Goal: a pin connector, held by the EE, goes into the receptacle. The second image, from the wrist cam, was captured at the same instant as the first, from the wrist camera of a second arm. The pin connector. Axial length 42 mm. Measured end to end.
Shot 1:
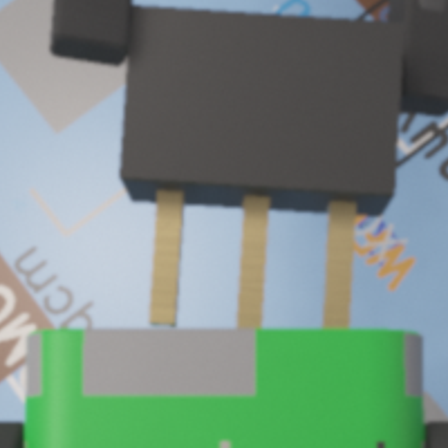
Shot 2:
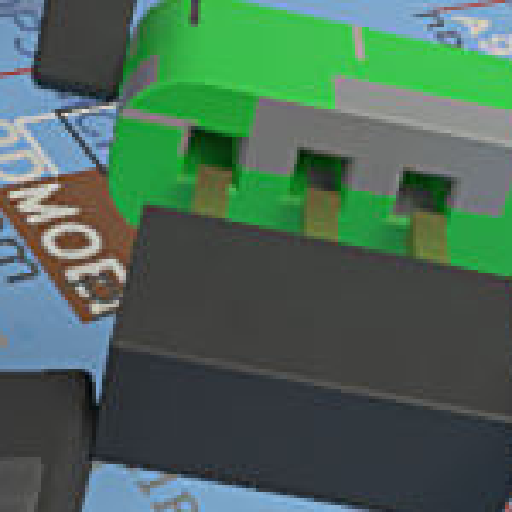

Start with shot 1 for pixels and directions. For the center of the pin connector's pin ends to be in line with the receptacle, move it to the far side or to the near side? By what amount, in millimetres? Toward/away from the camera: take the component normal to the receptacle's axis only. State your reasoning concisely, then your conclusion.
Shot 1: tip at (249, 329), receptacle at (253, 335)
Shot 2: tip at (319, 204), receptacle at (318, 180)
Let g be the gap along the axis, d the offset away from shot 1's camera, and s the offset to the right in shot 1
s ≈ -0.7 mm
In shot 1 it looks 0.7 mm out along the axis: 1.0 g - 0.1 d = 0.7
In shot 2 it looks 2.7 mm out along the axis: 0.48 g + 0.84 d - 0.25 s = 2.7
Solving: g = 0.9 mm, d = 2.5 mm
So: 2.5 mm to the near side
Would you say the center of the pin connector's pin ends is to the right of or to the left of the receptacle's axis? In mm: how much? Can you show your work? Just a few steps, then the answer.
Tip at (249, 329), receptacle at (253, 335)
Gap along the axis ≈ 1.0 mm
Pushed straight in, it lands at (249, 336)
Its miss has a component of 4.9 px left
Scale that way ≈ 7.28 px/mm
Offset = 4.9 / 7.28 = 0.7 mm
So: 0.7 mm left
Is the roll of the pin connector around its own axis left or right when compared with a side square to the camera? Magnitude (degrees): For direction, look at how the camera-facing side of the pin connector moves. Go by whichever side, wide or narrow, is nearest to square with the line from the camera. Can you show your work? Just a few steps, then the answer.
Across its tip, its midline runs from (149, 323) to (348, 335)
Square to the camera, that would run from (149, 323) to (348, 335)
So it's rolled about 0°
So: 0°
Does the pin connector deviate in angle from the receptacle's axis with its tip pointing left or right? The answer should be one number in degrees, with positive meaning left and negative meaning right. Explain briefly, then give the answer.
Tip at (249, 329)
30 mm back along its center line: (261, 118)
If it were straight, that would be at (249, 118)
The difference has a component of 12.5 px right
At about 7.1 px/mm, that's 12.5 / 7.1 = 1.8 mm
Its tail end leans asin(1.8 / 30) = 3° that way, so its tip points left
So: 3
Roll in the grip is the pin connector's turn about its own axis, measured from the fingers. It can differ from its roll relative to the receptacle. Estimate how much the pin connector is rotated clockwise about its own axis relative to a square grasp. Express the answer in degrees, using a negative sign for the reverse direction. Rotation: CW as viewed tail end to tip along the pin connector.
15
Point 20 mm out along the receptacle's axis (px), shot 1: (254, 190)
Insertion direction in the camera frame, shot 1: [0.00, 1.00, -0.07]
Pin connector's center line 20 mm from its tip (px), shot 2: (316, 302)
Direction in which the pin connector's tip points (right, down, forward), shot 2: [0.01, -0.53, 0.85]
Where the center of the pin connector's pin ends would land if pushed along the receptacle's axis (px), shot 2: (319, 200)
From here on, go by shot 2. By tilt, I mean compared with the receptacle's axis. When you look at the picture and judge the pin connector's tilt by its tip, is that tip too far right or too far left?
The tip is too far right.
